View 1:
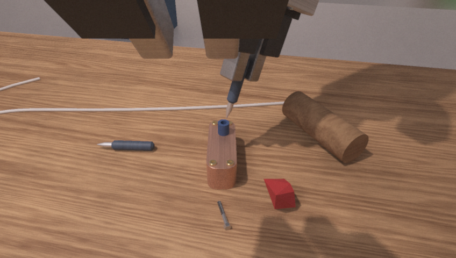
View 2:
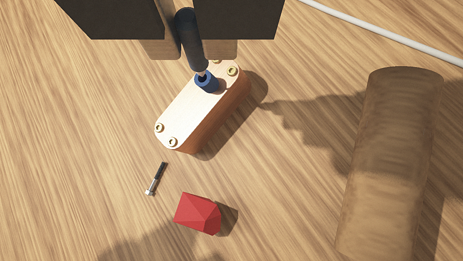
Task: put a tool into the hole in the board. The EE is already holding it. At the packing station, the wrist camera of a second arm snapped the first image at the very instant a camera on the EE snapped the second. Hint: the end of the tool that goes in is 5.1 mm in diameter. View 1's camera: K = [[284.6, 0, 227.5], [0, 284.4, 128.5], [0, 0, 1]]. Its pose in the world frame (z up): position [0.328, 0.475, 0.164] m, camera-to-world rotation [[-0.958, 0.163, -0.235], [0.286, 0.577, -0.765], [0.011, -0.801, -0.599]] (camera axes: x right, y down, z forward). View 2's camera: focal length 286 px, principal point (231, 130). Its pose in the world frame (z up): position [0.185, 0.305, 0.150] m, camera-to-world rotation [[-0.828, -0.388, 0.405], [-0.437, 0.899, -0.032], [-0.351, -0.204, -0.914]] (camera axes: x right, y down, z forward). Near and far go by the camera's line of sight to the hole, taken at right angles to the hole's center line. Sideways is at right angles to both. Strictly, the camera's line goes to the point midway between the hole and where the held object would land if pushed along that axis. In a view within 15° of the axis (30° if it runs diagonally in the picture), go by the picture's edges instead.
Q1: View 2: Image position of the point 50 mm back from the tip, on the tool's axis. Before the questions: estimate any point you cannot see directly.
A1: (188, 22)
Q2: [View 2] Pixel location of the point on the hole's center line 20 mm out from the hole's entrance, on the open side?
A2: (183, 62)
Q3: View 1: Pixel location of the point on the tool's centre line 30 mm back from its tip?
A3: (236, 85)
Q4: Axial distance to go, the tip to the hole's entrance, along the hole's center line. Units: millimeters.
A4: 4.4 mm
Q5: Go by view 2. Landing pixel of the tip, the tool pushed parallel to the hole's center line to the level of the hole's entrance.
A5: (206, 79)
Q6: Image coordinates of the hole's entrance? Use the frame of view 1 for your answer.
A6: (223, 122)
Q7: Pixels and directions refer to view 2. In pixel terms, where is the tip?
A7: (202, 76)
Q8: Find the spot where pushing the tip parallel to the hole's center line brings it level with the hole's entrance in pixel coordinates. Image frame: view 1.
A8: (226, 122)
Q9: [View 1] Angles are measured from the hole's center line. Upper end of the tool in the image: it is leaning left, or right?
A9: right
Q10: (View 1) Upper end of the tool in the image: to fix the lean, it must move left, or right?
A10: left
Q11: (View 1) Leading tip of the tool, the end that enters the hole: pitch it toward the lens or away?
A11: Away
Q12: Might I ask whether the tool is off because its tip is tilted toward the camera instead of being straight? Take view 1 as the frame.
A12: Yes
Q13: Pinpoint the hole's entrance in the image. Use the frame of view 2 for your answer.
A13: (202, 77)
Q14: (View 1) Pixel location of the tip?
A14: (226, 117)
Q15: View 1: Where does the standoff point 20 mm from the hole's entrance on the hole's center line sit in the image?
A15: (223, 102)
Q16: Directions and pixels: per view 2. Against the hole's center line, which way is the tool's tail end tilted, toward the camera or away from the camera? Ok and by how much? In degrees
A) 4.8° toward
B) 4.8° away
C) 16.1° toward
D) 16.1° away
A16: C
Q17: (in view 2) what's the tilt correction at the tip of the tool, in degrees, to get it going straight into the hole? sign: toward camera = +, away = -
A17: +16.1°
